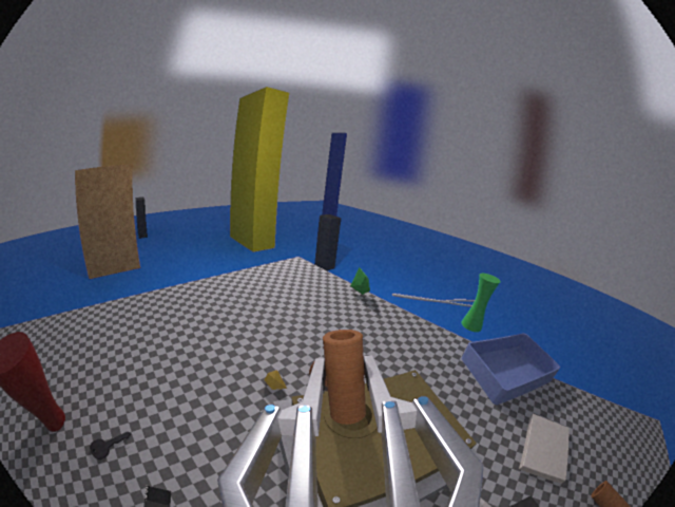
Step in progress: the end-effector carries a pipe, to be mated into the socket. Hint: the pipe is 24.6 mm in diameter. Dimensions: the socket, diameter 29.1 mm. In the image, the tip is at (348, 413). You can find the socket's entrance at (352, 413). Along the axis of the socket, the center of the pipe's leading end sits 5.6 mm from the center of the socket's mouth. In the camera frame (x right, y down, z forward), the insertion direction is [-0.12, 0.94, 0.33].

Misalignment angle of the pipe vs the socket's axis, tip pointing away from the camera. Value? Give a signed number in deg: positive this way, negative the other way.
-15
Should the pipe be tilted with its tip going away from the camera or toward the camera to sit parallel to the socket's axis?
away
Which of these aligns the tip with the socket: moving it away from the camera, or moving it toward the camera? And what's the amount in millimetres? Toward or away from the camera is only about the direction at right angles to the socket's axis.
away, 4 mm
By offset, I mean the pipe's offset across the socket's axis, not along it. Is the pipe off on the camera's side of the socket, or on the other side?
the camera's side
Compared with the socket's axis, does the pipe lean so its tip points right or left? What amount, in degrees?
right, 15 degrees
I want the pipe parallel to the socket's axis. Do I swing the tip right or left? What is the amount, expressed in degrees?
left, 15 degrees
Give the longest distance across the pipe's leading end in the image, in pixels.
35 px
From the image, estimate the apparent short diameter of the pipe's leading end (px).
21 px
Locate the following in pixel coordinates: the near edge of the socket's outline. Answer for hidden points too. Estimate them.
(347, 429)
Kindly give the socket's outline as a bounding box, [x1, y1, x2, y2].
[332, 398, 372, 430]
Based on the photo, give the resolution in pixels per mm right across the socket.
1.4
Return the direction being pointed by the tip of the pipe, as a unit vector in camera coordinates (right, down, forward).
[0.07, 1.00, 0.02]
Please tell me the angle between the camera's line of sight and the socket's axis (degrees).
35 degrees
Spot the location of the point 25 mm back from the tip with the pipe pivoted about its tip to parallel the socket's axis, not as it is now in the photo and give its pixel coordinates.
(353, 392)
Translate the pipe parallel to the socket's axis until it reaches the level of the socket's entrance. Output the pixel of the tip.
(346, 417)
